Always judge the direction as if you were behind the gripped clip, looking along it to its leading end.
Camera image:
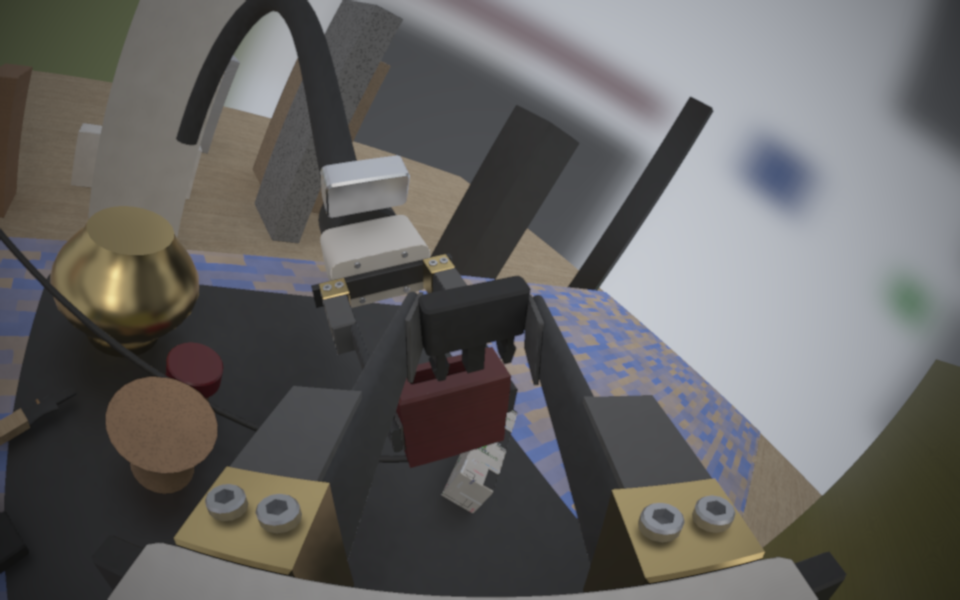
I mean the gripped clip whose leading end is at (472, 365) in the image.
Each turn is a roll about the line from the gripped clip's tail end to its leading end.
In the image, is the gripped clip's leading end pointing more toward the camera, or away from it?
away

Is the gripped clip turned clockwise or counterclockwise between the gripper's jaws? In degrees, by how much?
counterclockwise, 21°
